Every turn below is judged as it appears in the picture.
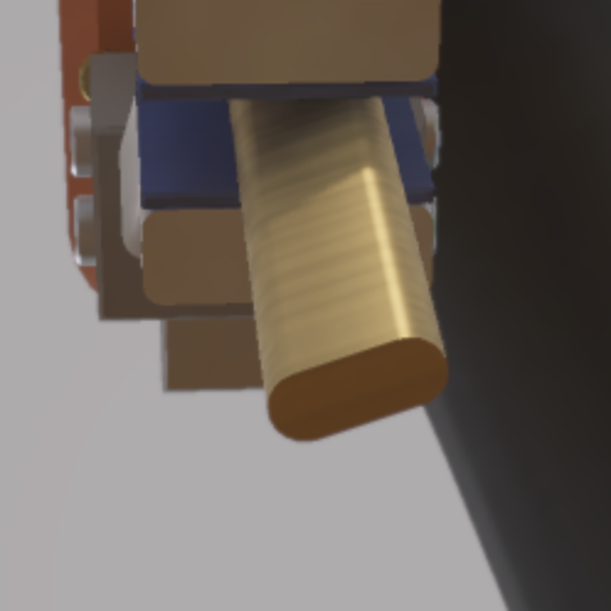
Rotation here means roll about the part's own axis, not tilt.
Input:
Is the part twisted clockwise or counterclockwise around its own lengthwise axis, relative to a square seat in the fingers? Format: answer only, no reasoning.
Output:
counterclockwise
